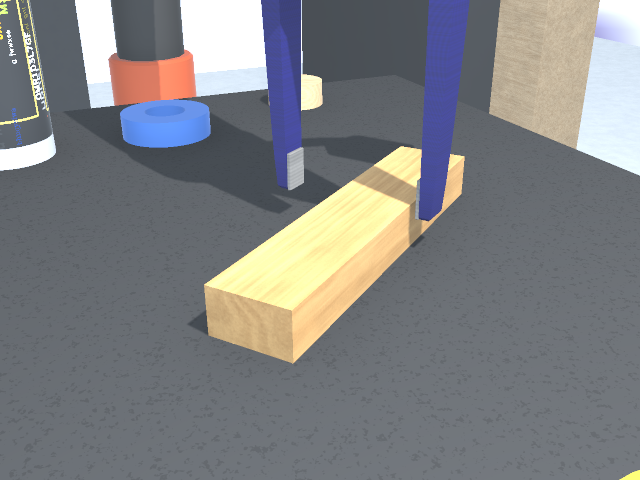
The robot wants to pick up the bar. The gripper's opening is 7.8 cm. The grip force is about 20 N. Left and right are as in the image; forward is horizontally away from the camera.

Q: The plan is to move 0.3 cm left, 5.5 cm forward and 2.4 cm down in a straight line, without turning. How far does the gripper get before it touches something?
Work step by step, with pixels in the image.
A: Path of the gripper's tip: [356, 200] to [347, 202]
Height above the table: 1.8 cm to -0.6 cm
After 0.9 cm, a finger hits the bar at [413, 201].
Answer: About 0.9 cm
